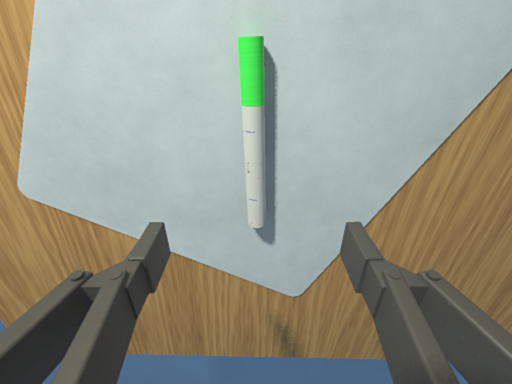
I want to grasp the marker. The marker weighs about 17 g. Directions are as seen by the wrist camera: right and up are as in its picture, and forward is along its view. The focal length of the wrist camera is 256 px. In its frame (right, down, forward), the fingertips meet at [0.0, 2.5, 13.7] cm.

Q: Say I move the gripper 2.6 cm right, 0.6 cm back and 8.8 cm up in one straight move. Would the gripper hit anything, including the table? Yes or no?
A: No

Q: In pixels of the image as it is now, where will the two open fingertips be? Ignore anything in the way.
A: [215, 67] and [398, 67]

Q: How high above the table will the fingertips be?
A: 4.7 cm

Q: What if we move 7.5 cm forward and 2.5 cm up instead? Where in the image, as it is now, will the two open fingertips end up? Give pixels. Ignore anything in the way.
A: [199, 191] and [311, 191]

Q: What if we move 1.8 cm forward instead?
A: [178, 233] and [332, 233]

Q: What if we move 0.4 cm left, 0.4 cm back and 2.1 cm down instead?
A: [157, 280] and [336, 280]

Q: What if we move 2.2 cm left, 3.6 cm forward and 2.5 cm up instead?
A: [153, 192] and [291, 192]

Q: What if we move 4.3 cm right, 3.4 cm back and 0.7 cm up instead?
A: [247, 236] and [479, 235]

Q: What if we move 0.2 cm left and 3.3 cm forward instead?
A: [181, 228] and [321, 228]

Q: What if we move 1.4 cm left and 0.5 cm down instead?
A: [142, 248] and [316, 248]
